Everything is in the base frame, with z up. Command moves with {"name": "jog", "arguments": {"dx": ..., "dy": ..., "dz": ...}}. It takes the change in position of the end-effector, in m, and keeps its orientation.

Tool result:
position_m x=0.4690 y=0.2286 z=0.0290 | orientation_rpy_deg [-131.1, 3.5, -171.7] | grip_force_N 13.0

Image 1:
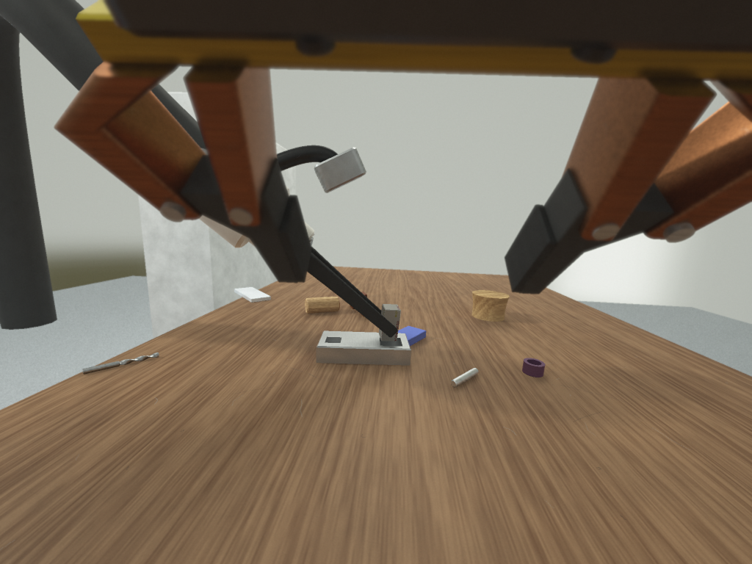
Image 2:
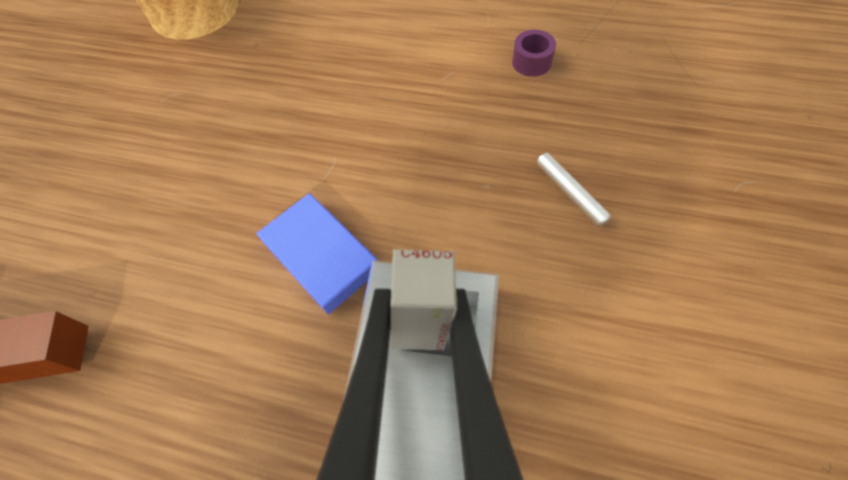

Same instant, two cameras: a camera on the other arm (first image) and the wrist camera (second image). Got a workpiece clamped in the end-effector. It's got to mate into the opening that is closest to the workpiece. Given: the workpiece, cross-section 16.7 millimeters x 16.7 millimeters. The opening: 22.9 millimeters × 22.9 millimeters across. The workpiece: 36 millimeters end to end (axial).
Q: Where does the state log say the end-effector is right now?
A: x=0.4690 y=0.2286 z=0.0290
